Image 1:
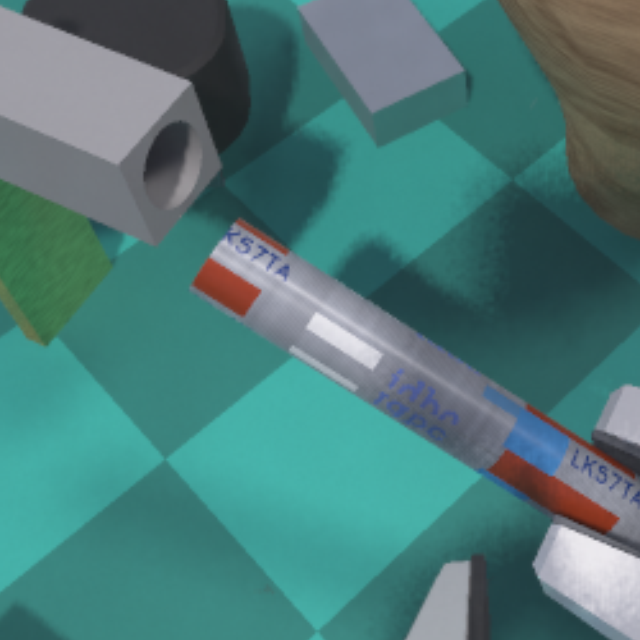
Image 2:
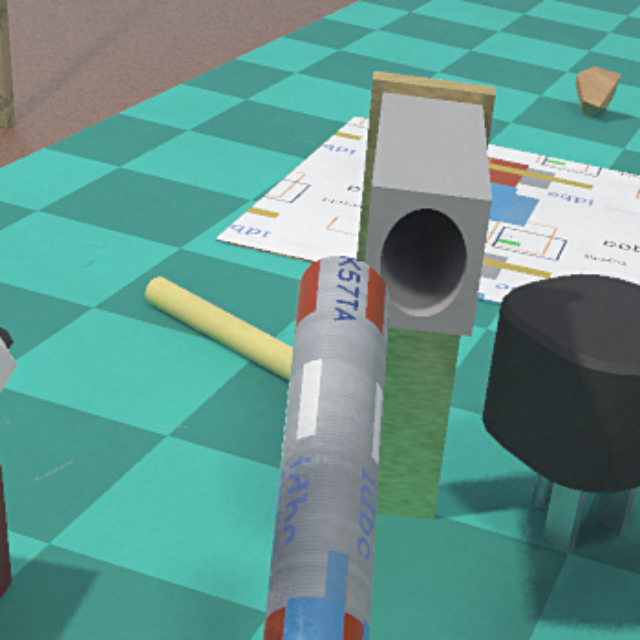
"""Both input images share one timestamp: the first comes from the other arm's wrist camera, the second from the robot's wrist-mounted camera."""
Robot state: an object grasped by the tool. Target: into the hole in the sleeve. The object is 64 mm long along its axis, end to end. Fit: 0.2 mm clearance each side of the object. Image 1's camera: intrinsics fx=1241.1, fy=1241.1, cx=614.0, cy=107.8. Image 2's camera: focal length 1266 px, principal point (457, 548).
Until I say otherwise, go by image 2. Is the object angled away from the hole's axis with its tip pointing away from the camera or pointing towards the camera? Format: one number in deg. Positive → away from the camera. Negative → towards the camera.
-26.4
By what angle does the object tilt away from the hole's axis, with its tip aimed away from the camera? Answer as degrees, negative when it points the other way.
-26.4
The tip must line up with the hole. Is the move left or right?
Right
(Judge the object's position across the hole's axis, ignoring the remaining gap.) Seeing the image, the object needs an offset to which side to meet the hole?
The right
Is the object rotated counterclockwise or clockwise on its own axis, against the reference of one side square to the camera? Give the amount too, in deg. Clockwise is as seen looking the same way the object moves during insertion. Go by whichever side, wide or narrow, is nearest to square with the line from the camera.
Counterclockwise, 9.1°
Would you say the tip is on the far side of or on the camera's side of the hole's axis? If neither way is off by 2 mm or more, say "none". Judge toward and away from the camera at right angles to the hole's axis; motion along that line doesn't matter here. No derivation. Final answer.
none
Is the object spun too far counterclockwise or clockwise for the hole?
Counterclockwise
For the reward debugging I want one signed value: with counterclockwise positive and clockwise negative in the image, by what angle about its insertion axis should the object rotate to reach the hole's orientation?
-9.0°
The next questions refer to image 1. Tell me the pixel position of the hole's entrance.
(173, 166)
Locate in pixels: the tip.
(214, 254)
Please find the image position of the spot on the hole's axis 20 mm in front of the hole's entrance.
(308, 222)
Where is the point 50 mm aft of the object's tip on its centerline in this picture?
(555, 471)
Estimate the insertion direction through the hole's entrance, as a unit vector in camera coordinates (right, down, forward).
[-0.91, -0.33, 0.24]
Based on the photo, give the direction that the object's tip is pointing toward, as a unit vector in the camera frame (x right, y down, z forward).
[-0.81, -0.56, -0.14]
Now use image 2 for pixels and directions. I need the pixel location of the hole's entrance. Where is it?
(423, 263)
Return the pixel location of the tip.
(344, 296)
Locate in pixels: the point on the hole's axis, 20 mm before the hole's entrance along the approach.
(422, 337)
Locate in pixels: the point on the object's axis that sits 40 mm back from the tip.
(318, 618)
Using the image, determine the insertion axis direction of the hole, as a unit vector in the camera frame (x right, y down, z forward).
[-0.01, -0.58, 0.81]
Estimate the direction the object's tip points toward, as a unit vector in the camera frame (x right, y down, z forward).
[0.02, -0.88, 0.47]
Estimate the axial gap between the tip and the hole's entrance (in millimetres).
12.7 mm
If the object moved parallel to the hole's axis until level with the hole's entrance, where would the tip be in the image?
(350, 252)
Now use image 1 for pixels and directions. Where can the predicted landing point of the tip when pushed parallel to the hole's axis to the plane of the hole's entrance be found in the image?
(128, 216)
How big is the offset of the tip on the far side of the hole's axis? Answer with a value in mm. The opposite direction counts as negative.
-4.1
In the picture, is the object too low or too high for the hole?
It's too low in the picture.
